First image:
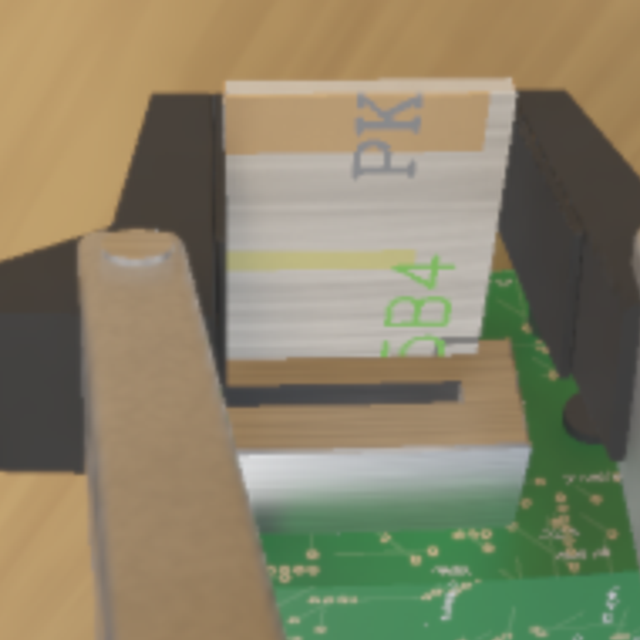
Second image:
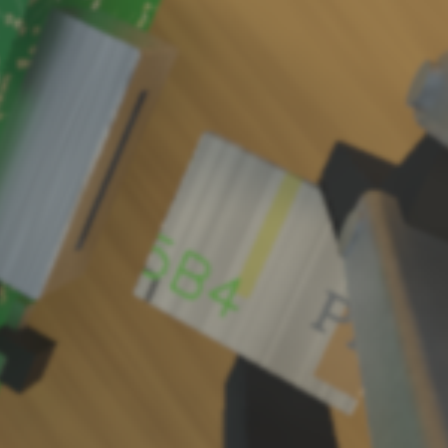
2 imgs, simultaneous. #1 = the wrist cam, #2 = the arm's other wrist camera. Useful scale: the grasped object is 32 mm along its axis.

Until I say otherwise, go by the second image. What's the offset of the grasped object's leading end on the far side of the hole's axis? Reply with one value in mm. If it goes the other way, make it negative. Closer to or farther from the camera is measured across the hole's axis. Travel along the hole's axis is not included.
-3.8
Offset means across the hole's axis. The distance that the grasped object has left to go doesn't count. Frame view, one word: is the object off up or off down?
down
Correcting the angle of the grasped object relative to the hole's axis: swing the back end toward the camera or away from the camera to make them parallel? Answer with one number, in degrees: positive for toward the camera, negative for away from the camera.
0
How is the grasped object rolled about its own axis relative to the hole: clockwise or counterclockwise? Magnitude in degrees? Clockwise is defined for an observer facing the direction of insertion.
0°
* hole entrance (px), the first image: [340, 394]
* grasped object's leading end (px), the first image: [348, 350]
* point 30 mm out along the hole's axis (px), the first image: [359, 174]
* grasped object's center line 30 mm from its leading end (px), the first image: [369, 105]
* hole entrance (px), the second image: [110, 171]
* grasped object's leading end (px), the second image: [170, 212]
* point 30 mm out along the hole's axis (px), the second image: [304, 274]
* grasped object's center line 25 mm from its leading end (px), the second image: [341, 303]
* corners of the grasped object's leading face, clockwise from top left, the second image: [203, 131], [208, 129], [138, 290], [133, 293]
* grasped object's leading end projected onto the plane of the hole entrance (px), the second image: [99, 174]
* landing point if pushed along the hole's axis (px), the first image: [341, 424]
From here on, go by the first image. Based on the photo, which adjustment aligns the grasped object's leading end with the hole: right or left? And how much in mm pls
left, 0.4 mm
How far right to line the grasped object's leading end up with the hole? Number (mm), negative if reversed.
-0.4
